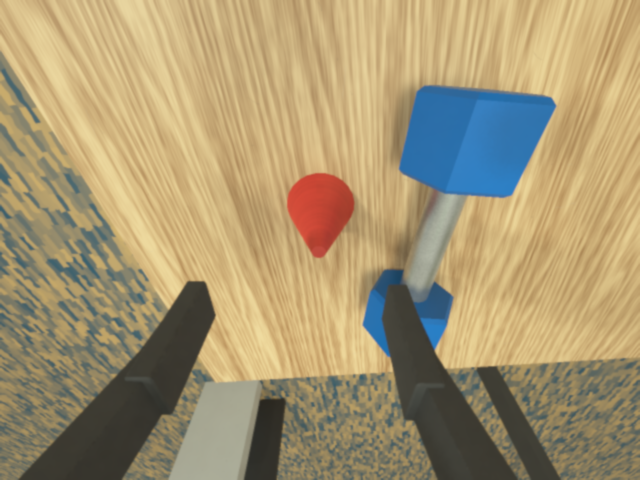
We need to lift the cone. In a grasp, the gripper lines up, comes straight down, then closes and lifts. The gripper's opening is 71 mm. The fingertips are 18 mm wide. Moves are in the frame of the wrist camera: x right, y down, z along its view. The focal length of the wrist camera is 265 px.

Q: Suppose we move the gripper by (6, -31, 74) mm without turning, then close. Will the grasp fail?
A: No.

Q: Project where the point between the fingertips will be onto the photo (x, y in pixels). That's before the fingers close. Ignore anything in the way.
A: (316, 230)

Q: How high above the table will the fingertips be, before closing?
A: 40 mm
